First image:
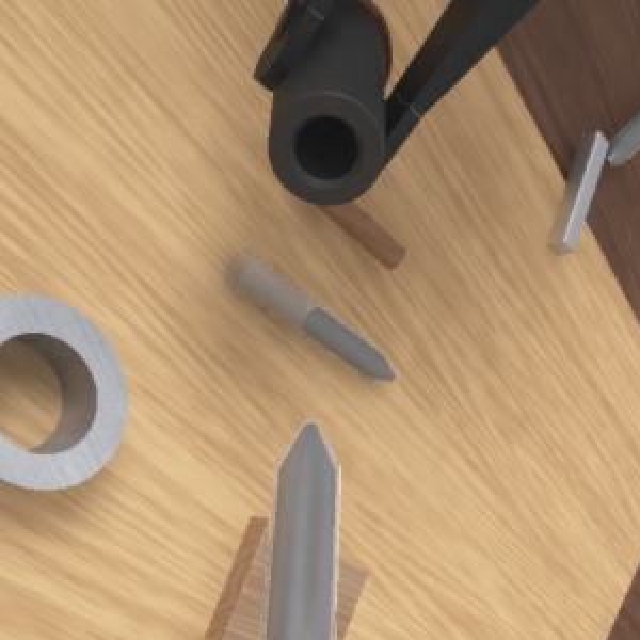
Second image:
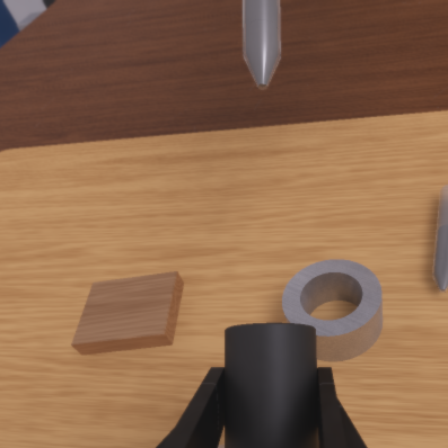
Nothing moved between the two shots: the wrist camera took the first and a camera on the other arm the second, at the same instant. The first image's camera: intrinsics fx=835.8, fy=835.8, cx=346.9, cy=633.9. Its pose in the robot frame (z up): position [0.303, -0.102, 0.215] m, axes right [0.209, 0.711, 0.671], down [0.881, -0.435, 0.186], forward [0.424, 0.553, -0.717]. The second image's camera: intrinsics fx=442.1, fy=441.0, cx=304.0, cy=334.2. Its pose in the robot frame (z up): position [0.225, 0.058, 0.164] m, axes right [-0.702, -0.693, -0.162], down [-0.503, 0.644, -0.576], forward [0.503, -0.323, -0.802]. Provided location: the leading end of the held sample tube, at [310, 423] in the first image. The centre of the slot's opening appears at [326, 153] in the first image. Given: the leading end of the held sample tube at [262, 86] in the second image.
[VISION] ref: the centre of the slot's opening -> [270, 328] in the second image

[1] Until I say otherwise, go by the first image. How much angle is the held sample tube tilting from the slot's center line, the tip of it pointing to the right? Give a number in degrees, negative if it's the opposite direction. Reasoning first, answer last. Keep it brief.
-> Tip at [310, 423]
30 mm back along its center line: [301, 582]
If it were straight, that would be at [301, 582]
The difference has a component of 0.0 px to the right
At about 6.95 px/mm, that's 0.0 / 6.95 = 0.0 mm
Its back end leans asin(0.0 / 30) = 0° that way
Answer: 0
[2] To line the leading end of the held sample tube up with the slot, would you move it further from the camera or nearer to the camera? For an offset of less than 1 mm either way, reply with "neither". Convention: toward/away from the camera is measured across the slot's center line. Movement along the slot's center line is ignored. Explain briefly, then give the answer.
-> The first image: tip at [310, 423], slot at [326, 153]
The second image: tip at [262, 86], slot at [270, 328]
Let g be the gap along the axis, d the offset away from the first image's camera, and s the offset to the right in the first image
s ≈ 0.2 mm
In the first image it looks 37.9 mm out along the axis: 0.53 g + 0.85 d = 37.9
In the second image it looks 66.8 mm out along the axis: 0.99 g - 0.11 d + 0.07 s = 66.8
Solving: g = 67.7 mm, d = 2.4 mm
Answer: nearer
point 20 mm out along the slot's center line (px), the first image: [322, 219]
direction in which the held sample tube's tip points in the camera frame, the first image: [0.02, -0.88, 0.47]
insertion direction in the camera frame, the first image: [0.02, -0.88, 0.47]
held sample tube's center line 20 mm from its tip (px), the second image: [261, 20]
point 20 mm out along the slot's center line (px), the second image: [269, 252]
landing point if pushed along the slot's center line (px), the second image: [265, 329]
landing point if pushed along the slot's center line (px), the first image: [326, 165]
